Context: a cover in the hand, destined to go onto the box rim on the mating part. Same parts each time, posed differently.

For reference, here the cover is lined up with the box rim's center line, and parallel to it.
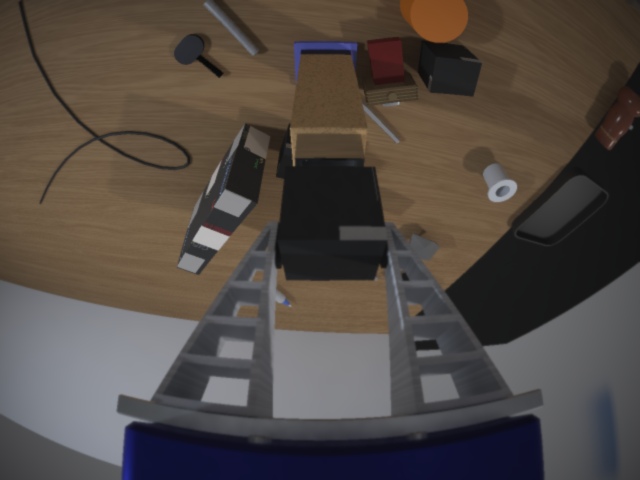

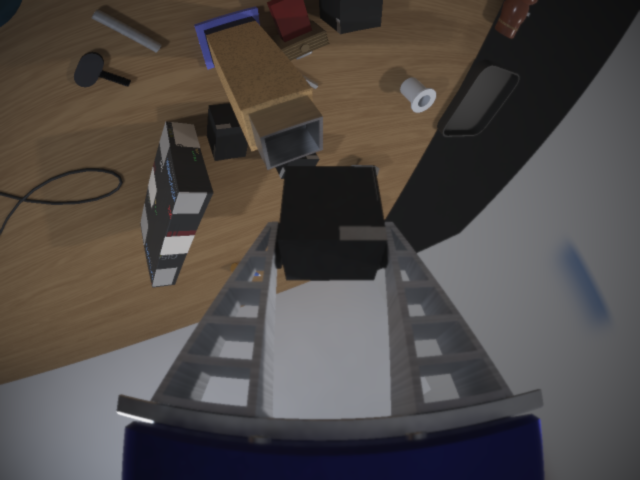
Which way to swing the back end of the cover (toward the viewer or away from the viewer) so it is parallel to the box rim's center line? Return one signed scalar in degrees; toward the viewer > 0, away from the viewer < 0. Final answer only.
-17
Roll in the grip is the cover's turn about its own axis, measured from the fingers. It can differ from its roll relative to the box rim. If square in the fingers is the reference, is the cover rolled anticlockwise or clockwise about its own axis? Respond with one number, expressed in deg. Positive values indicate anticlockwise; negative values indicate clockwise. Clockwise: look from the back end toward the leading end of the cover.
0
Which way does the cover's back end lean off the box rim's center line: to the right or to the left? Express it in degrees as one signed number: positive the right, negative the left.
-21
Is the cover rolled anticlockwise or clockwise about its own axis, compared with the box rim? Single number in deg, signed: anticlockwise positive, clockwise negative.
-2
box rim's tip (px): (293, 143)
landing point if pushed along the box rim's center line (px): (303, 146)

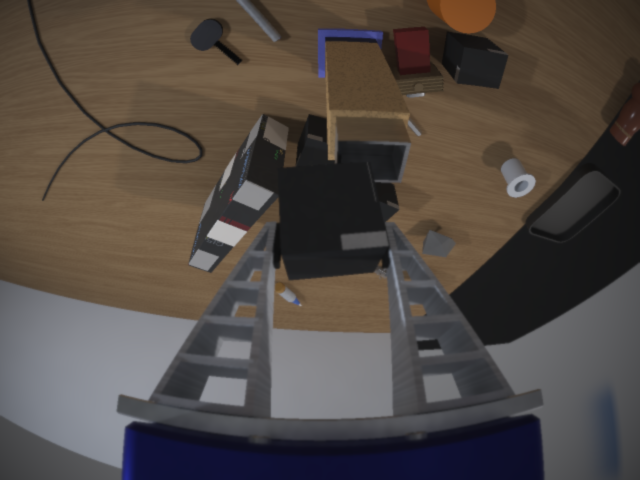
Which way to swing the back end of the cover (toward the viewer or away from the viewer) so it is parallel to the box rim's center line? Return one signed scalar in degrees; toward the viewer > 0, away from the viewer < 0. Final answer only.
11
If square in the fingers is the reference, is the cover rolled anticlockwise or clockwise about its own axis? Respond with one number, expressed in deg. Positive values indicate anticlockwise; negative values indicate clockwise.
0
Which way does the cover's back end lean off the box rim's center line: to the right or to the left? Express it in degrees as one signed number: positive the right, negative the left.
4
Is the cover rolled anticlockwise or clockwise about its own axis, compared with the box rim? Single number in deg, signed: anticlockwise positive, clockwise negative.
0
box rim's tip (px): (372, 162)
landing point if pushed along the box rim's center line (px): (323, 175)

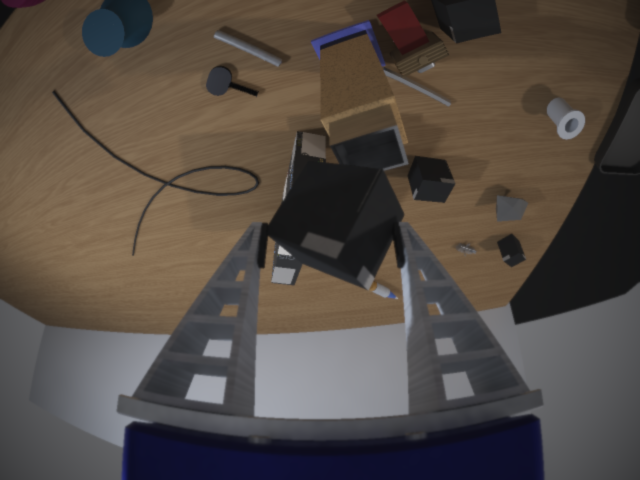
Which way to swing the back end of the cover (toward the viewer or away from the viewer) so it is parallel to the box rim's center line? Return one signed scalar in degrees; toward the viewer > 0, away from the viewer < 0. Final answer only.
12
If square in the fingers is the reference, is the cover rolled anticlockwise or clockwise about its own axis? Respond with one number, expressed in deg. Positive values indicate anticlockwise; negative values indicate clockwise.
32
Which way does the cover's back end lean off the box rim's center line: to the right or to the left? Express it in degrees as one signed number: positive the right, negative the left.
-31
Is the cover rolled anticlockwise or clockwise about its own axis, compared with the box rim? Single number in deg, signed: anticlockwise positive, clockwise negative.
4
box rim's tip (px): (370, 154)
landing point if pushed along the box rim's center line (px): (354, 161)

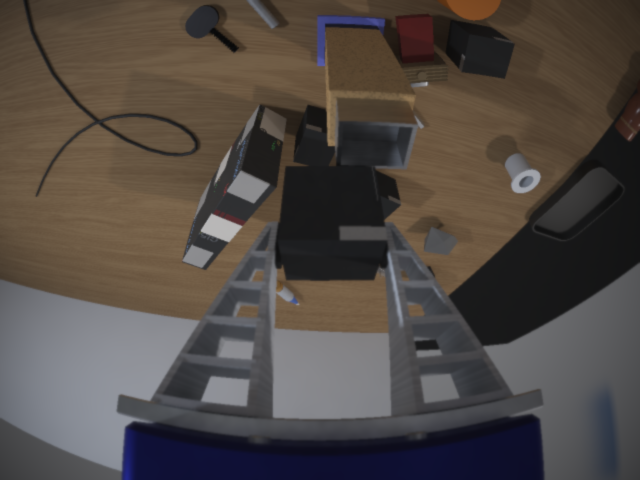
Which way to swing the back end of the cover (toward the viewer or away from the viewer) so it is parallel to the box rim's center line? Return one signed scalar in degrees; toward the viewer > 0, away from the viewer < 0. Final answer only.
0
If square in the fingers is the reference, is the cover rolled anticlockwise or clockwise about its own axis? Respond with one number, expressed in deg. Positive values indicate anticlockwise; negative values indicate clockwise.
0
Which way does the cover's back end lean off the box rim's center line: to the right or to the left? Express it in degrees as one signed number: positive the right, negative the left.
0
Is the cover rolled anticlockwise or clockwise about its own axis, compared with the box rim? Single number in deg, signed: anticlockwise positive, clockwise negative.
0
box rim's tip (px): (375, 146)
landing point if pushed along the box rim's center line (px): (329, 186)
